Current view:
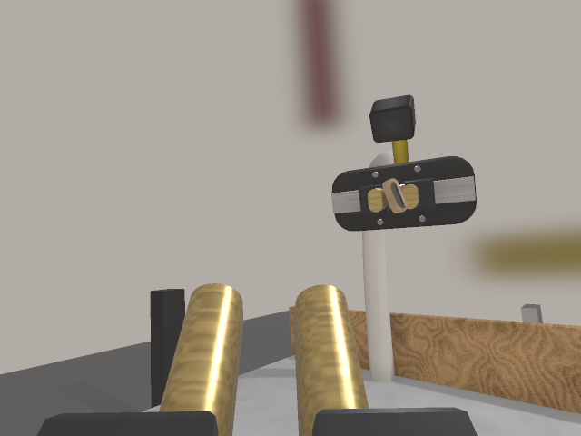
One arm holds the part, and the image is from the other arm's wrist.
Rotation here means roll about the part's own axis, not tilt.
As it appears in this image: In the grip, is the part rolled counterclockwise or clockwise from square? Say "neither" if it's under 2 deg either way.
Counterclockwise
